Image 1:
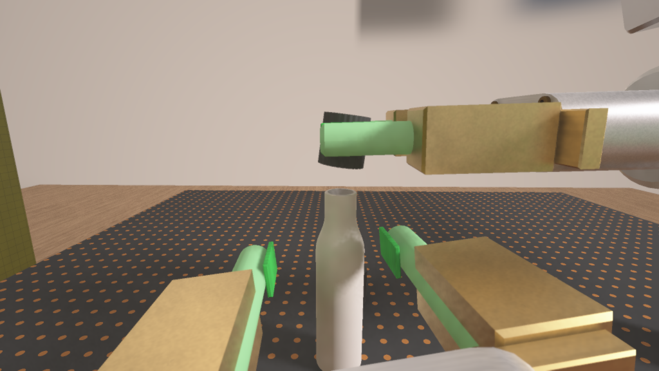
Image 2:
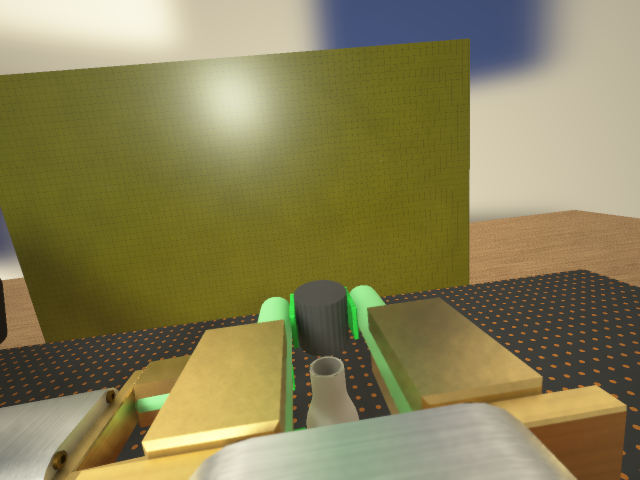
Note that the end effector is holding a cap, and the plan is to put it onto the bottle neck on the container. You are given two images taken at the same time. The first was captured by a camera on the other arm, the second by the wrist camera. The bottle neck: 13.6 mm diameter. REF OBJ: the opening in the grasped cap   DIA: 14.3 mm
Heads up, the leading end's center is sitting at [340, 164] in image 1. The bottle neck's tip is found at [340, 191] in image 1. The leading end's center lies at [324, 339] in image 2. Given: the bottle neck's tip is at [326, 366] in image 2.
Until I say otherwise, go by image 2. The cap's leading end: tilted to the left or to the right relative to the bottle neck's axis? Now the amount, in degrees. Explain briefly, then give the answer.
Leading end at [324, 339]
20 mm back along its center line: [319, 293]
If it were straight, that would be at [318, 290]
The difference has a component of 1.0 px to the right
At about 2.75 px/mm, that's 1.0 / 2.75 = 0.4 mm
Its top leans asin(0.4 / 20) = 1° that way, so its leading end points to the left
Answer: 1° left
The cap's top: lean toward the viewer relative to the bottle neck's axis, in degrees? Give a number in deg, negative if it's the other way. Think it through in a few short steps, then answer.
Leading end at [324, 339]
20 mm back along its center line: [319, 293]
If it were straight, that would be at [318, 290]
The difference has a component of 2.6 px toward the viewer
At about 1.05 px/mm, that's 2.6 / 1.05 = 2.5 mm
Its top leans asin(2.5 / 20) = 7° that way, so its leading end points away from the viewer
Answer: +7
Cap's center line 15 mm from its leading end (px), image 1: [345, 128]
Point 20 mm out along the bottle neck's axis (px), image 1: [341, 144]
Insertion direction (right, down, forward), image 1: [0.00, 0.98, 0.21]
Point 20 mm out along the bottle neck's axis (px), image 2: [321, 319]
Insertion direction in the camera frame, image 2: [0.10, 0.97, 0.22]
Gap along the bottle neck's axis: 11.5 mm
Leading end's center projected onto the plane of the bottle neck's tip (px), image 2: [327, 365]
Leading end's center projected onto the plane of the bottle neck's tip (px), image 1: [340, 191]
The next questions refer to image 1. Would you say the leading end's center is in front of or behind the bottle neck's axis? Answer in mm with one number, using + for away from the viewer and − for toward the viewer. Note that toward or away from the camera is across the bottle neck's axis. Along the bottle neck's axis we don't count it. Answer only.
+0.2
